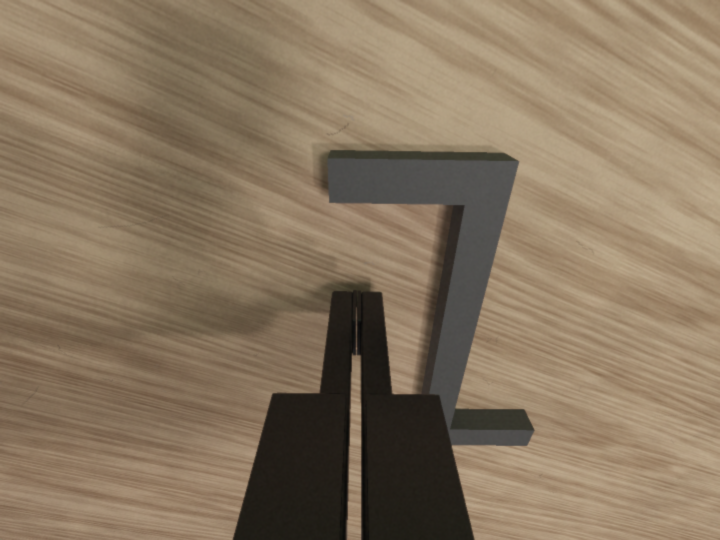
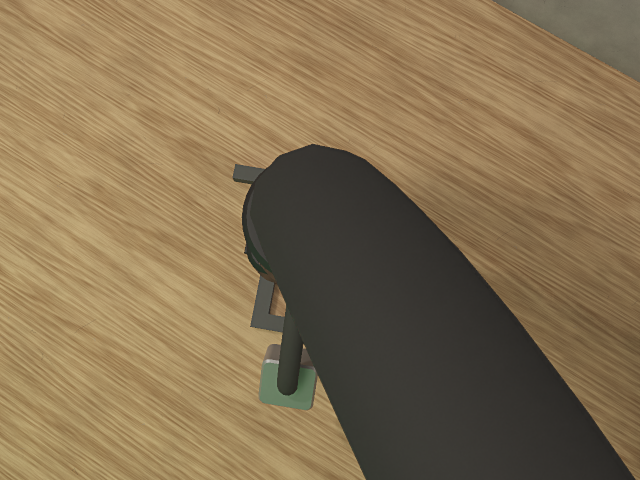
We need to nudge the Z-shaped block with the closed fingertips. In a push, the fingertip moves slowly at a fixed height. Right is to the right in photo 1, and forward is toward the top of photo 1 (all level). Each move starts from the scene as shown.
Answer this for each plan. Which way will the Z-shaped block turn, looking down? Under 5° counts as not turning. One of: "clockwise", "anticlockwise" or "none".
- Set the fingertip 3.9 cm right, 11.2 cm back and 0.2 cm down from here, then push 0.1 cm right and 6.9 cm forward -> none
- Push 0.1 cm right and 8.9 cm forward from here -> clockwise
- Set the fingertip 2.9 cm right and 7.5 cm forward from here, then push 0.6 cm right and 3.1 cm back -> none
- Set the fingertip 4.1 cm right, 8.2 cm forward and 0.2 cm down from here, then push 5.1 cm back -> none
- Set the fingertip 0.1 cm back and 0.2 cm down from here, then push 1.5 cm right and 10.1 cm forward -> clockwise
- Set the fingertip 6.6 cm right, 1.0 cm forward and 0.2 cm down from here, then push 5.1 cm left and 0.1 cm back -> anticlockwise
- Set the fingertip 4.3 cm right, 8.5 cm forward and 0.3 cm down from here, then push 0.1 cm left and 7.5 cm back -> none
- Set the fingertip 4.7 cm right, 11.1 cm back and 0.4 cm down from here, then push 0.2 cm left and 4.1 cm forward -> none
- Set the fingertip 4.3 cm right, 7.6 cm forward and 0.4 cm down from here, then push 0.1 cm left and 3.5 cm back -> none
